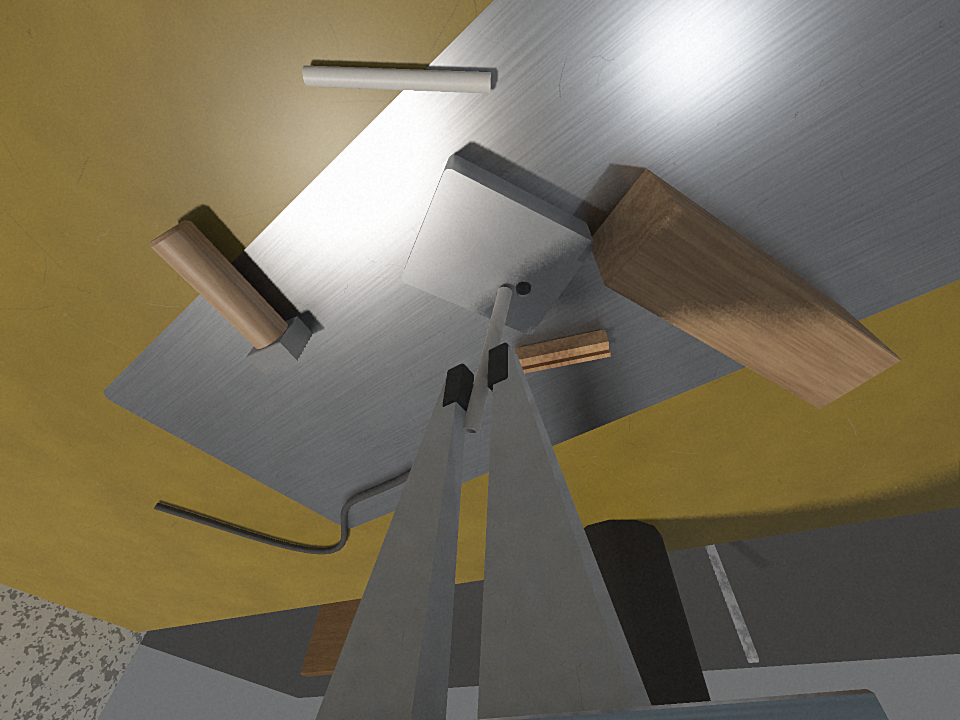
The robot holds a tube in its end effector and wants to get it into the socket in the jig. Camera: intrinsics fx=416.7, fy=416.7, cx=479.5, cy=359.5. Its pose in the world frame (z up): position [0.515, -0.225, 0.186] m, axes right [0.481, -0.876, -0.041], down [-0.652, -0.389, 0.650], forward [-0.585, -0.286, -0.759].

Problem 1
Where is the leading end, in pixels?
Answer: (505, 291)
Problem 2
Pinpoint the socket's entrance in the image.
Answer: (523, 289)
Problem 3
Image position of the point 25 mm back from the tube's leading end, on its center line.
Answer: (493, 339)
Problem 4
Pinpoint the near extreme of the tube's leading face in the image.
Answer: (504, 286)
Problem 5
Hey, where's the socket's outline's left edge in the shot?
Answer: (515, 289)
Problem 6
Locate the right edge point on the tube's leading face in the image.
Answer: (512, 292)
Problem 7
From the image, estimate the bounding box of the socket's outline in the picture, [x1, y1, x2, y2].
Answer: [515, 282, 531, 295]
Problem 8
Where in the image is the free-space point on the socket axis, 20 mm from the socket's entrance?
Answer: (525, 315)
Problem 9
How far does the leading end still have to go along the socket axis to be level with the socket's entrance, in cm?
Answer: 0.13 cm
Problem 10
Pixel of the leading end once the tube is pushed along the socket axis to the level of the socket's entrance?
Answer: (505, 290)
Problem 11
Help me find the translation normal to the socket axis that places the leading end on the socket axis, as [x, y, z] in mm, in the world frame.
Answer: [4.3, -6.6, 0.0]
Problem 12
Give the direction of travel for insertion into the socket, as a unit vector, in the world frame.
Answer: [0.00, 0.00, -1.00]
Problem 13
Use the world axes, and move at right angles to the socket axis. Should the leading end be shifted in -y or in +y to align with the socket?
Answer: -y
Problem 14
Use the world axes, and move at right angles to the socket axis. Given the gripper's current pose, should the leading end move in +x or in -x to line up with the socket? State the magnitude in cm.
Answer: 0.43 cm +x
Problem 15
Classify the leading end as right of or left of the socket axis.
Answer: Left
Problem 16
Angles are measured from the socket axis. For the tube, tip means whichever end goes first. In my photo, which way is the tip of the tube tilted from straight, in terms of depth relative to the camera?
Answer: Toward the camera
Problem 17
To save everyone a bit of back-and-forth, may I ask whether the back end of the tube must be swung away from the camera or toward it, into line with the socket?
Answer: Toward
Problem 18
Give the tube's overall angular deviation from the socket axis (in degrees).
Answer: 21.8
